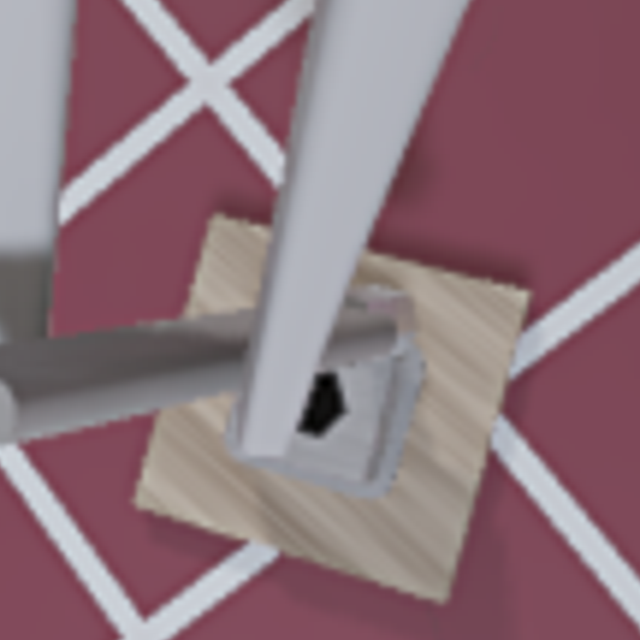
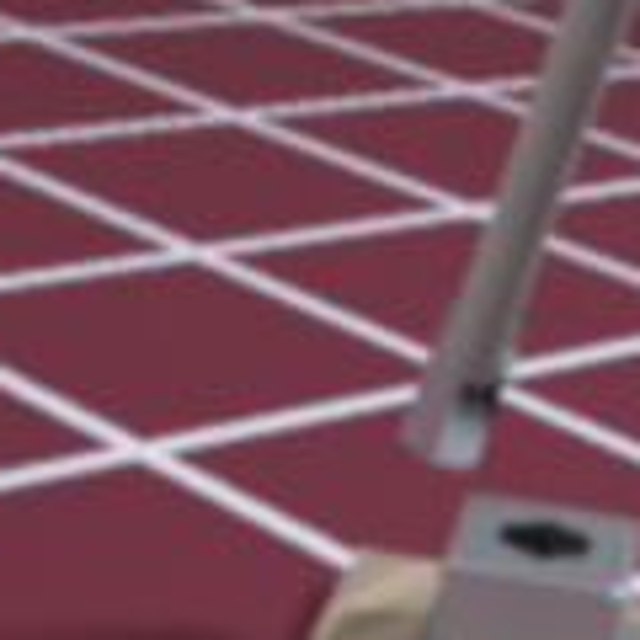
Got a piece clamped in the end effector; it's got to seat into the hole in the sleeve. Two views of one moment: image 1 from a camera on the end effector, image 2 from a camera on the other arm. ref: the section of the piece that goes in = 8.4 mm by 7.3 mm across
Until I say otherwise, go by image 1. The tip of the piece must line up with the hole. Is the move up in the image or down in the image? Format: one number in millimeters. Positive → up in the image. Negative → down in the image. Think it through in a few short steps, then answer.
Tip at (388, 320), hole at (308, 399)
Gap along the axis ≈ 4.9 mm
Pushed straight in, it lands at (392, 323)
Its miss has a component of 75.0 px up in the image
Scale that way ≈ 8.47 px/mm
Offset = 75.0 / 8.47 = 8.9 mm
Final answer: -8.9
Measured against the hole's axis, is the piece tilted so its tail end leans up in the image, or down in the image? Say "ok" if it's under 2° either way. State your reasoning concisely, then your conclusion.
Tip at (388, 320)
50 mm back along its center line: (171, 361)
If it were straight, that would be at (322, 279)
The difference has a component of 75.5 px down in the image
At about 11.34 px/mm, that's 75.5 / 11.34 = 6.7 mm
Its tail end leans asin(6.7 / 50) = 8° that way, so its tip points up in the image
Final answer: down
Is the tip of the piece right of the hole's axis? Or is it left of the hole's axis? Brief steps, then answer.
Tip at (388, 320), hole at (308, 399)
Gap along the axis ≈ 4.9 mm
Pushed straight in, it lands at (392, 323)
Its miss has a component of 85.8 px right
Scale that way ≈ 8.6 px/mm
Offset = 85.8 / 8.6 = 10.0 mm
Final answer: right
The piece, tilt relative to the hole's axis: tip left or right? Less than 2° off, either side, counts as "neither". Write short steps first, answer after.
Tip at (388, 320)
50 mm back along its center line: (171, 361)
If it were straight, that would be at (322, 279)
The difference has a component of 156.8 px left
At about 11.3 px/mm, that's 156.8 / 11.3 = 13.9 mm
Its tail end leans asin(13.9 / 50) = 16° that way, so its tip points right
Final answer: right
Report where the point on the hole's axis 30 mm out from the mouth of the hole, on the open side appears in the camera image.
(261, 392)
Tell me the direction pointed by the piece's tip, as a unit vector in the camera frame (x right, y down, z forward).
[0.59, -0.05, 0.81]
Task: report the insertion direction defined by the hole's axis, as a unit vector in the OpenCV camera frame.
[0.35, 0.10, 0.93]
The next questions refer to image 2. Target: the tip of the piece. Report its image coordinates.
(440, 441)
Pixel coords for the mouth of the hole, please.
(545, 539)
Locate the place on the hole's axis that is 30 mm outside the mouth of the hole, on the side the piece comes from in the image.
(596, 212)
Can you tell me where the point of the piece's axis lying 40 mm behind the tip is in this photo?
(581, 57)
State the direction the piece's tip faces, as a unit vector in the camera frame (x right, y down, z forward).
[-0.28, 0.68, 0.67]
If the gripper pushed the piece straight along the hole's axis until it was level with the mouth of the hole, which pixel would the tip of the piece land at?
(434, 490)
